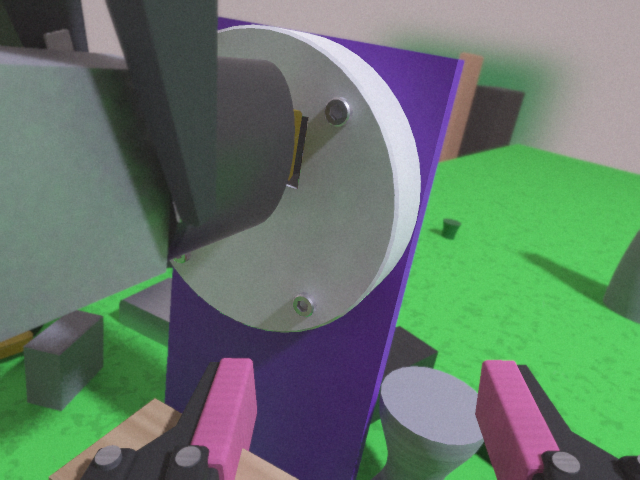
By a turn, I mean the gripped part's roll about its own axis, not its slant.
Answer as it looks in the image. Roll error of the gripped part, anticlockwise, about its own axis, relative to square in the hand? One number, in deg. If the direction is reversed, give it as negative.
-3
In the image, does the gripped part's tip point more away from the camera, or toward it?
Away
